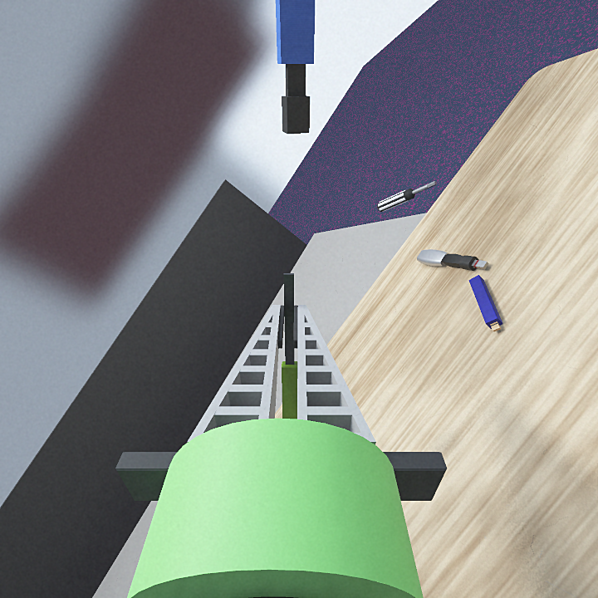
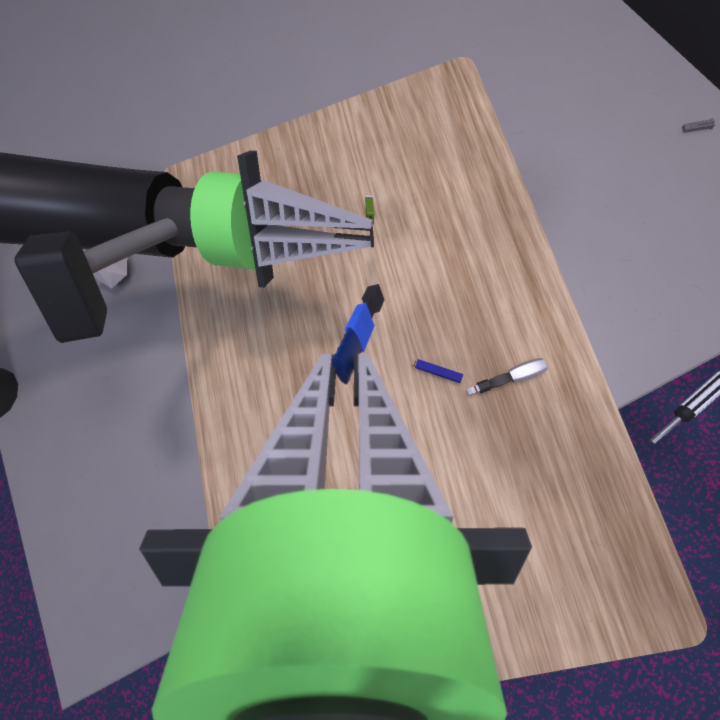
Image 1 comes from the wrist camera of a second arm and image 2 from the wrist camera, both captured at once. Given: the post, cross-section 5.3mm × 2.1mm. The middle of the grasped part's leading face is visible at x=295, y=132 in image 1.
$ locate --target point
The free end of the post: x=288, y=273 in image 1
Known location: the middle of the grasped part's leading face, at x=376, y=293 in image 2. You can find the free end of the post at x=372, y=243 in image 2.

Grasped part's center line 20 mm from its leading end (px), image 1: x=295, y=78
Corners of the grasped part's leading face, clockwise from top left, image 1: x=282, y=131, x=303, y=130, x=309, y=133, x=287, y=134
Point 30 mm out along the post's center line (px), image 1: x=288, y=214
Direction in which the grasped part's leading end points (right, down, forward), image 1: [0.00, 0.82, 0.58]
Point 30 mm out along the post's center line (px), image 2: x=374, y=261
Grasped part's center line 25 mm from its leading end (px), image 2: x=366, y=315
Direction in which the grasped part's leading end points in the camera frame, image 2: [0.24, -0.58, 0.78]
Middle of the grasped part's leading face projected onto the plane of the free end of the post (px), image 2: x=372, y=249
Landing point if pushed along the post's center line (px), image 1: x=296, y=273

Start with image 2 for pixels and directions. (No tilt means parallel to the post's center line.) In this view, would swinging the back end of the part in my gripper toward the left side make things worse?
Yes

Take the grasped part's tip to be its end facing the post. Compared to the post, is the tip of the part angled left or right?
Right.

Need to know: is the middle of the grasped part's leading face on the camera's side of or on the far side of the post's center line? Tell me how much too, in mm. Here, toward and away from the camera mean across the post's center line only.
4 mm to the far side

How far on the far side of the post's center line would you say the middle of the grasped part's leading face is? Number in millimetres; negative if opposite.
4

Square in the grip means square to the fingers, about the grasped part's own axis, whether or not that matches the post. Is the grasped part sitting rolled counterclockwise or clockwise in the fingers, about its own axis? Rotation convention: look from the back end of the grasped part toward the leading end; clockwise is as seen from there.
Counterclockwise

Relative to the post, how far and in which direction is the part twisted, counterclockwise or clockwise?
It's twisted 21° counterclockwise.

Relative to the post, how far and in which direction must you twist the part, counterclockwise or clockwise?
Twist it 21° clockwise.

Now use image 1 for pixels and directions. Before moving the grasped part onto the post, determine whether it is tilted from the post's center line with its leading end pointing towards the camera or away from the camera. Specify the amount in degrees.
14 degrees away
